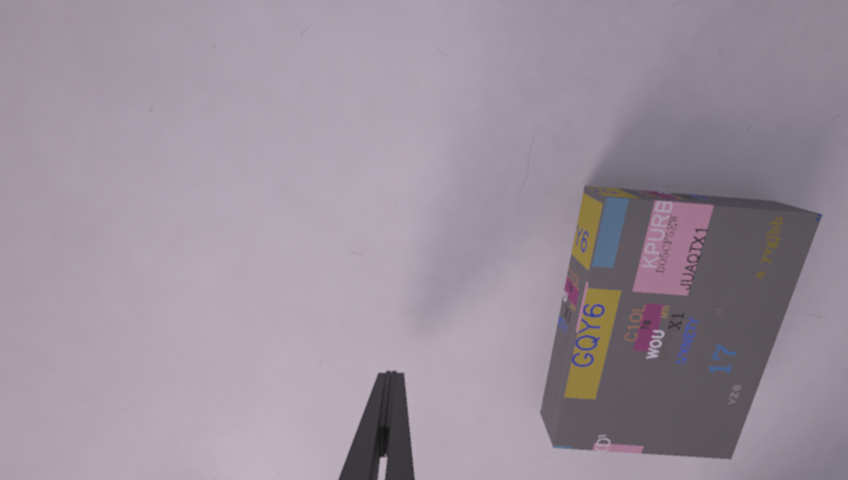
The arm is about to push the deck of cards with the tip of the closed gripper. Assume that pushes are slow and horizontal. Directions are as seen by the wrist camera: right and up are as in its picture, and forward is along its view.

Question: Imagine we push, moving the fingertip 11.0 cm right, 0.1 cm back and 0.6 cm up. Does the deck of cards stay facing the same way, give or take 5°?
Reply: No
